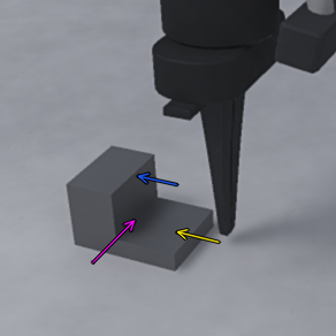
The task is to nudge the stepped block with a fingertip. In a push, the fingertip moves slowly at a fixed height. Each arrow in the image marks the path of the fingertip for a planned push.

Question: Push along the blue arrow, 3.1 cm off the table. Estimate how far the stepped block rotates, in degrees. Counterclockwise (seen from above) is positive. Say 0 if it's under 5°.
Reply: 17
